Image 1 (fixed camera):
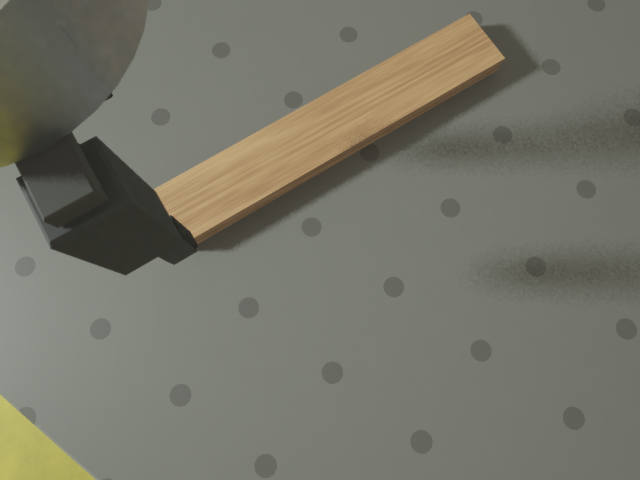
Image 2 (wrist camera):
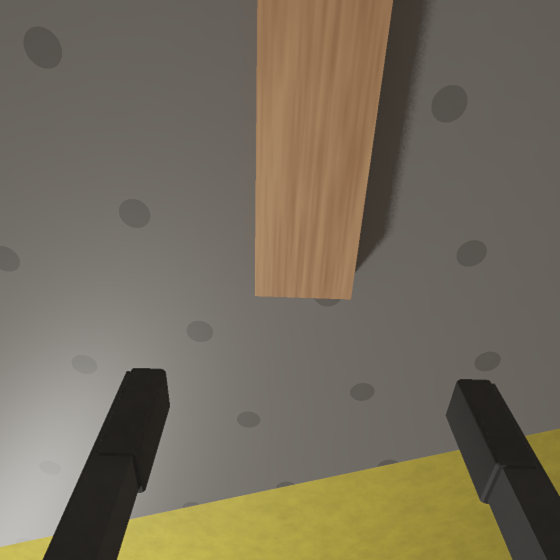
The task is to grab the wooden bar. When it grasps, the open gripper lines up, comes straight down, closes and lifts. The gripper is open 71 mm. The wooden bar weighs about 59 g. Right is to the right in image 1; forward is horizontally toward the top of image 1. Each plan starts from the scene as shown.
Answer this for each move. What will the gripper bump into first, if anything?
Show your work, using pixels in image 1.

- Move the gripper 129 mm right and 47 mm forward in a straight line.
Path of the gripper's tip: (136, 169) to (434, 70)
Height above the table: 71 mm to 71 mm
Nothing is in the way.
Answer: Nothing

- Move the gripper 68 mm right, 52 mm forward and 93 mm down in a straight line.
Path of the gripper's tip: (136, 169) to (304, 146)
Height above the table: 71 mm to -21 mm
After 98 mm, a finger hits the table at (317, 194).
Answer: The table

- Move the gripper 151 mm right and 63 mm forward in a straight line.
Path of the gripper's tip: (136, 169) to (478, 38)
Height above the table: 71 mm to 71 mm
Nothing is in the way.
Answer: Nothing
